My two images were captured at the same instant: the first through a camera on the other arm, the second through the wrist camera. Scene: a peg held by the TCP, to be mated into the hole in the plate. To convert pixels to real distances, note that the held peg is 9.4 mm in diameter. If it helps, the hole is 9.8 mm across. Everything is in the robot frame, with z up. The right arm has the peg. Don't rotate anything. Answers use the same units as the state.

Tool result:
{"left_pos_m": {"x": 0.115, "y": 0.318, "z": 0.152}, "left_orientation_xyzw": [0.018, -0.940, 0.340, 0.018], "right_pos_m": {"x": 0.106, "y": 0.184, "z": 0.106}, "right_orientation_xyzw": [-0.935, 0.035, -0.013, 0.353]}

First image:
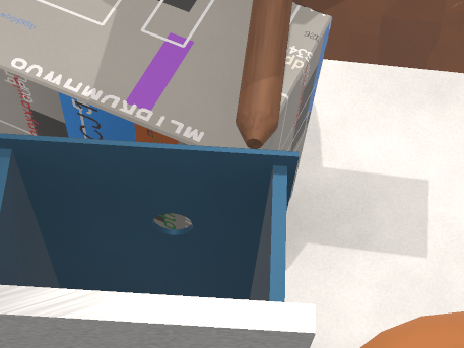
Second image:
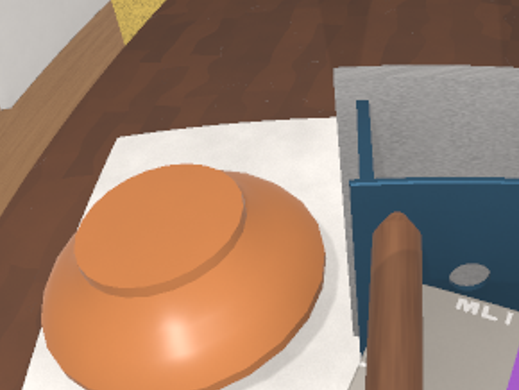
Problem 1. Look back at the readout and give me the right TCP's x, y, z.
{"x": 0.106, "y": 0.184, "z": 0.106}
